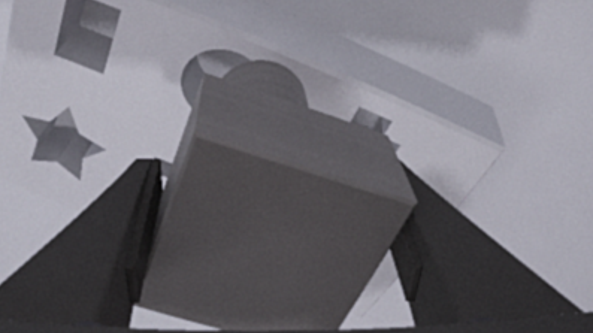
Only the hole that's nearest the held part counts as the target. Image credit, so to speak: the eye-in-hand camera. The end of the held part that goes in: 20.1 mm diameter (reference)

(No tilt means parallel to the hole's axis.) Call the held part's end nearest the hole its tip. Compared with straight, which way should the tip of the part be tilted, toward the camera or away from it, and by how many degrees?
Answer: Toward the camera, 11°
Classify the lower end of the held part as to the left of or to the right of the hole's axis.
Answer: right
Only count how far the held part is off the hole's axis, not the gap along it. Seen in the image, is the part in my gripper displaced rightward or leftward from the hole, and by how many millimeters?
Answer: Rightward, 9 mm
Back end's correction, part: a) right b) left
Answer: b
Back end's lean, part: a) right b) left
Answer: a
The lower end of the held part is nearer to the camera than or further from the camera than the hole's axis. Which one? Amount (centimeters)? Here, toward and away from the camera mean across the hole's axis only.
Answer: 0.6 cm nearer
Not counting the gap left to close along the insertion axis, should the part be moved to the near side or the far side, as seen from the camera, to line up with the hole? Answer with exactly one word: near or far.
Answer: far
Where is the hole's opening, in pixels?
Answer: (223, 87)
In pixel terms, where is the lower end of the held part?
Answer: (259, 103)
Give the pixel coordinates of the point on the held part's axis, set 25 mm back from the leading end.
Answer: (262, 161)
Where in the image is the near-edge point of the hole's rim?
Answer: (233, 51)
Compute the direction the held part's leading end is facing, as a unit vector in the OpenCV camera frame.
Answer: [0.01, -0.48, 0.88]
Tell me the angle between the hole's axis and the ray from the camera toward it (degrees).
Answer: 33
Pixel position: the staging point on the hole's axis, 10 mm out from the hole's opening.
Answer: (214, 111)
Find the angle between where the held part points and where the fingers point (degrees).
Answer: 0
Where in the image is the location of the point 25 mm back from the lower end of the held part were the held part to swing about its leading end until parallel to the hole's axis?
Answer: (241, 178)
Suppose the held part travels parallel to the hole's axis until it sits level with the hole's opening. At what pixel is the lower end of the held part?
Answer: (266, 78)
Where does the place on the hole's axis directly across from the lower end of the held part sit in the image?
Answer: (213, 113)
